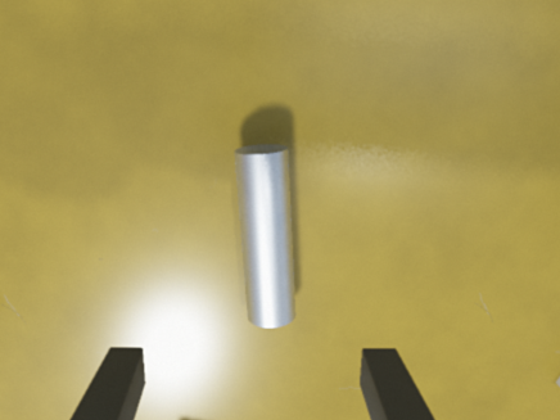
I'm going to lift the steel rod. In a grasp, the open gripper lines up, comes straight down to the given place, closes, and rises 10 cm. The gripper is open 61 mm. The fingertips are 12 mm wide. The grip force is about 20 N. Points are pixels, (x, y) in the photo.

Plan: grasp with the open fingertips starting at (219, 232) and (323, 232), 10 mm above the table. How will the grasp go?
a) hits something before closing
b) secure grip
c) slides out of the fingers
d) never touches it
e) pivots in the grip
b
